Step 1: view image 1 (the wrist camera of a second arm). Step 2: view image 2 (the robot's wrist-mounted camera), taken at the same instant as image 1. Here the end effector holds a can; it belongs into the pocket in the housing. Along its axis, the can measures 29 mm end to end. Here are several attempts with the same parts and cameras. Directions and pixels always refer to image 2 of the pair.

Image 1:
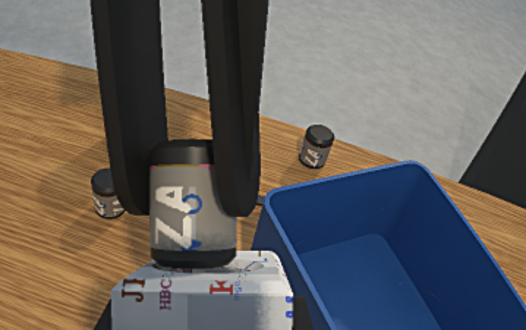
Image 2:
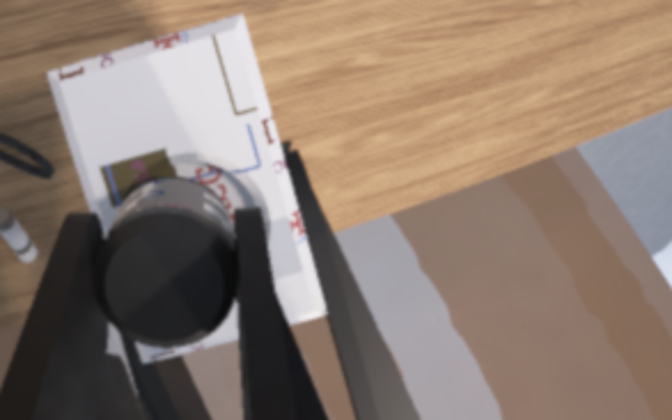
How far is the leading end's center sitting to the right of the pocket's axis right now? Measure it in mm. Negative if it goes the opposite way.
-3.4
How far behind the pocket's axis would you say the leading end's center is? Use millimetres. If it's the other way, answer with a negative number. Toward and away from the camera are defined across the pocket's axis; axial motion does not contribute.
+1.1
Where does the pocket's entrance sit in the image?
(194, 227)
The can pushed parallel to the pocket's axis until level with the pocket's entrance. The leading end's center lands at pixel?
(174, 231)

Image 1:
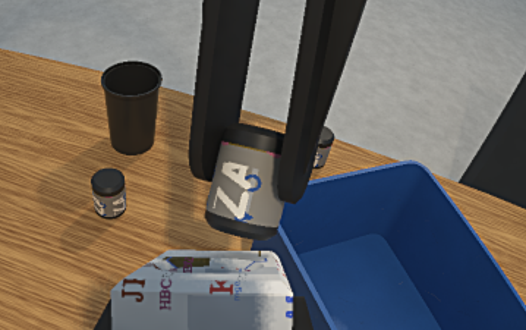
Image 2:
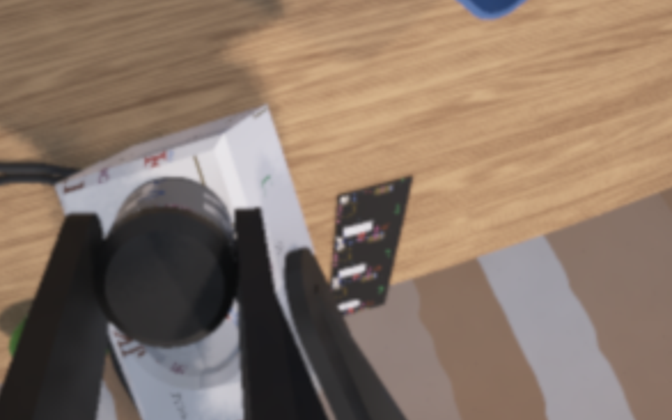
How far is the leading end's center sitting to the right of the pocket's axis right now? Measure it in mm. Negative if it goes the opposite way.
-0.1
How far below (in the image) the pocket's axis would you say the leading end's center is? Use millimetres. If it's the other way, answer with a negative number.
-21.1
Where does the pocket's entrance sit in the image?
(186, 327)
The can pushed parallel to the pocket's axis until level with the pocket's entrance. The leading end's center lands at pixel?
(184, 221)

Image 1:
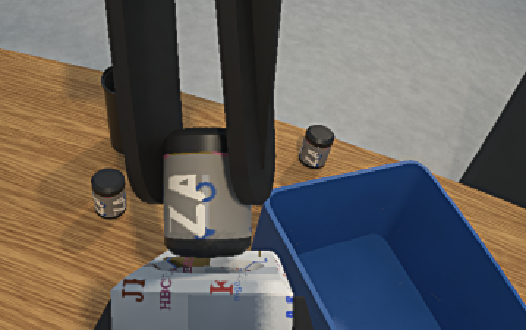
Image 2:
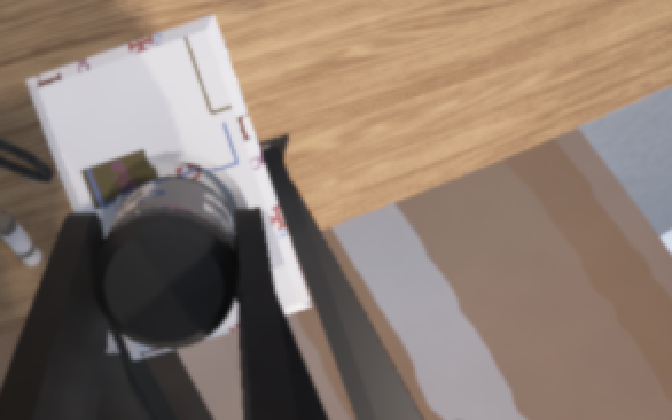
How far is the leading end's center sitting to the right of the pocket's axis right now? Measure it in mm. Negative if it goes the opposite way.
0.0
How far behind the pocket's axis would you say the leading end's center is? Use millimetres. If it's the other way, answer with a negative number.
+0.1
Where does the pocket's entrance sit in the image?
(175, 226)
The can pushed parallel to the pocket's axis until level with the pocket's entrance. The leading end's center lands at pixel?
(175, 226)

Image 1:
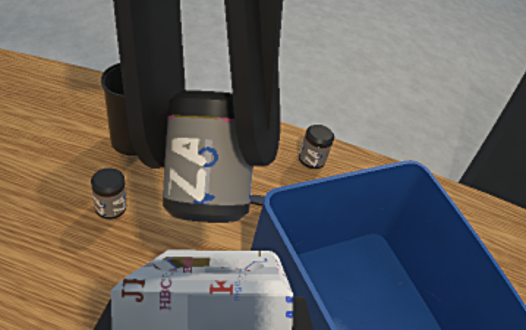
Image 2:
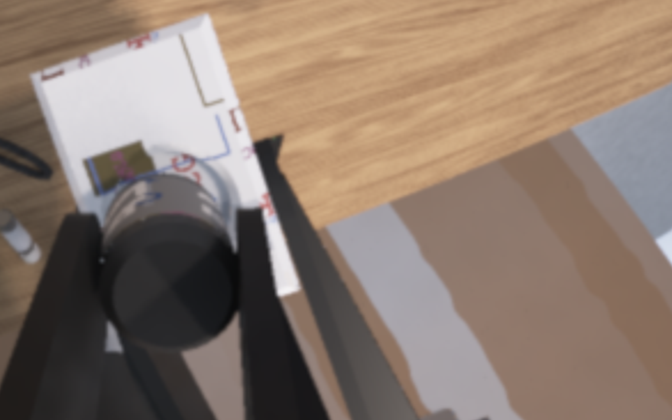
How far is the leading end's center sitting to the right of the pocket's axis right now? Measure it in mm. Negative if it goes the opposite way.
-0.9
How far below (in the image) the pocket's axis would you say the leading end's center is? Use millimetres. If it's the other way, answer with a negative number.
-0.5
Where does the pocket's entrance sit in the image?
(171, 212)
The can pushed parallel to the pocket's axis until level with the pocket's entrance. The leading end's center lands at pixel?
(166, 210)

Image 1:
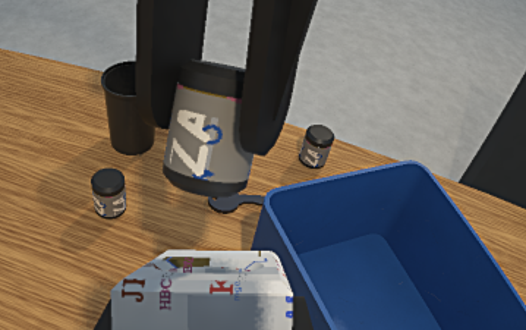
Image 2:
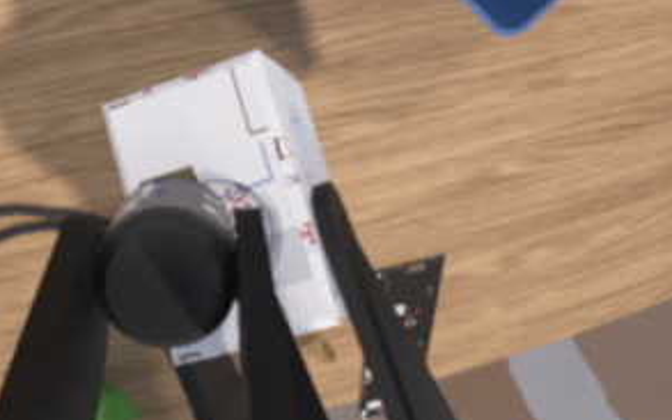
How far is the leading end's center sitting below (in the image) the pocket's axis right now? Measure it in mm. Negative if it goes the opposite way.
-2.2
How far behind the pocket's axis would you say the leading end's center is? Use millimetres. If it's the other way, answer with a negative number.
+1.6
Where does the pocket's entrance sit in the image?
(216, 235)
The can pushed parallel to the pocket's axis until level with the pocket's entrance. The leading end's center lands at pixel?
(206, 226)

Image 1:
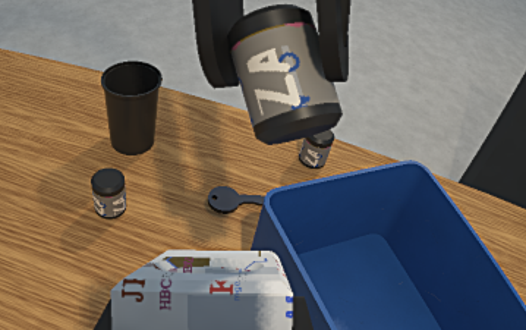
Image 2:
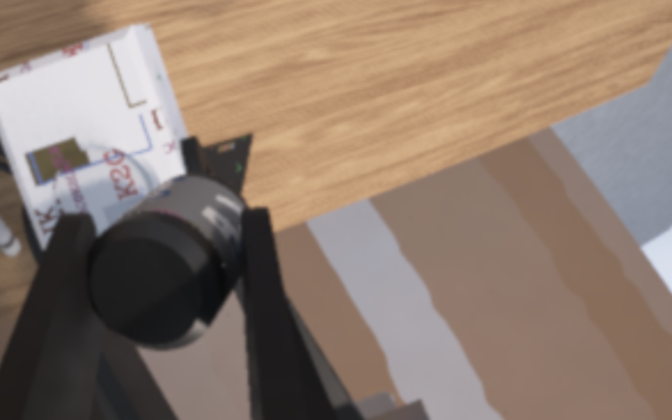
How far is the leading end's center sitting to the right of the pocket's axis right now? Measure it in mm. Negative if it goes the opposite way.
+21.9
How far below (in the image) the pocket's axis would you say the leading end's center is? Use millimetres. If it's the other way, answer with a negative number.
-2.7
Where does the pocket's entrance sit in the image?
(101, 200)
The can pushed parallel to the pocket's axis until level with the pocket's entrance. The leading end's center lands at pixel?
(203, 189)
